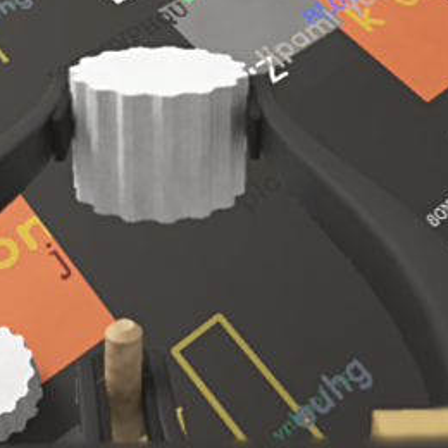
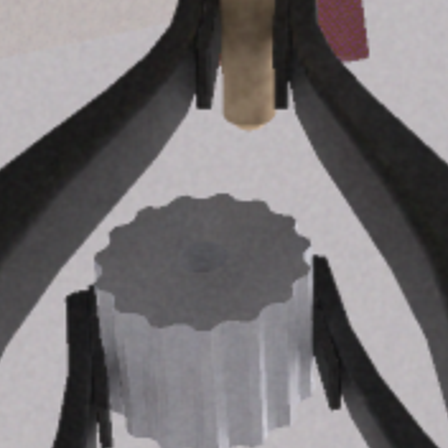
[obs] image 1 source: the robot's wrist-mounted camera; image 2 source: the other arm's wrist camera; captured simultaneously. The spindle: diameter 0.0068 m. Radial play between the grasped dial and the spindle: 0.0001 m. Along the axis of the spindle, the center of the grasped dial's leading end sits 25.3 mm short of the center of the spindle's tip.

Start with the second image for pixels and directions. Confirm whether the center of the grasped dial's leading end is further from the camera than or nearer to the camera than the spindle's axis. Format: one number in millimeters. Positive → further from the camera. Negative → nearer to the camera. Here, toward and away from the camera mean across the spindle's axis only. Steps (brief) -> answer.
The second image: leading end at (203, 256), spindle at (249, 123)
The first image: leading end at (160, 184), spindle at (123, 324)
Let g be the gap along the axis, d the offset away from the second image's camera, and s the offset to the right in the second image
s ≈ -6.8 mm
In the second image it looks 18.7 mm out along the axis: 0.86 g - 0.52 d - 0.01 s = 18.7
In the first image it looks 24.6 mm out along the axis: 0.84 g + 0.55 d - 0.03 s = 24.6
Solving: g = 25.2 mm, d = 5.9 mm
Answer: 5.9
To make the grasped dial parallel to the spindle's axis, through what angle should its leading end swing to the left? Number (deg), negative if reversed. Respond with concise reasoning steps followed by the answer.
Leading end at (203, 256)
20 mm back along its center line: (210, 365)
If it were straight, that would be at (207, 365)
The difference has a component of 3.4 px to the right
At about 6.71 px/mm, that's 3.4 / 6.71 = 0.5 mm
Its rear end leans asin(0.5 / 20) = 1° that way, so its leading end points to the left
Answer: -1
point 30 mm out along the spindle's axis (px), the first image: (124, 174)
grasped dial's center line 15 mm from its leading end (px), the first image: (159, 107)
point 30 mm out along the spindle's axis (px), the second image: (252, 307)
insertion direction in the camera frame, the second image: [0.00, -0.91, -0.41]
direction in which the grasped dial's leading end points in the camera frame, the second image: [-0.02, -0.91, -0.41]
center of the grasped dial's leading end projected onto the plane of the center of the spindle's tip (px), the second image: (197, 102)
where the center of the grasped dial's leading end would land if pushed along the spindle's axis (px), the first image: (157, 305)
